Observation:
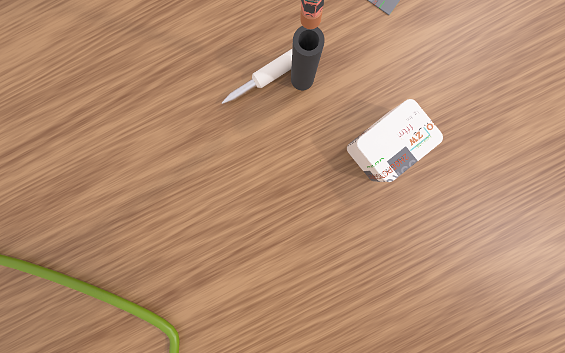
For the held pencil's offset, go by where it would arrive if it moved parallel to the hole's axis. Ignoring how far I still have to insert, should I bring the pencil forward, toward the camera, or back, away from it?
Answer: I should bring it back.
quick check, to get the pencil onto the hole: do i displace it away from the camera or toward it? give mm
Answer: away from the camera, 1.1 mm
